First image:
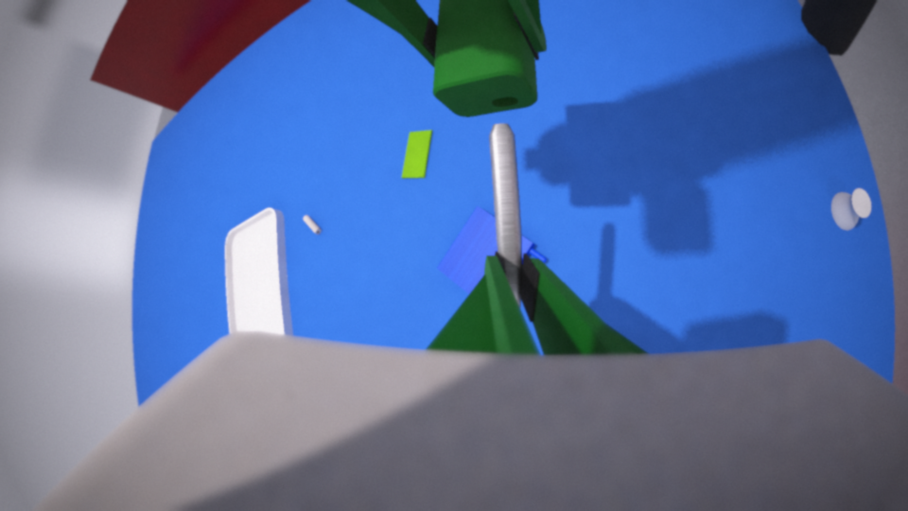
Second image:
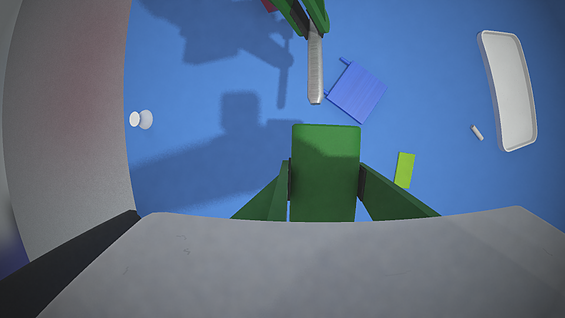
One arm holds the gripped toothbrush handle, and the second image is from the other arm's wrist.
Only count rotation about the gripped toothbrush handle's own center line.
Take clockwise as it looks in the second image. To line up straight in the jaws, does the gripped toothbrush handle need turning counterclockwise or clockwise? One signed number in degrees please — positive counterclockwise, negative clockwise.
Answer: 8
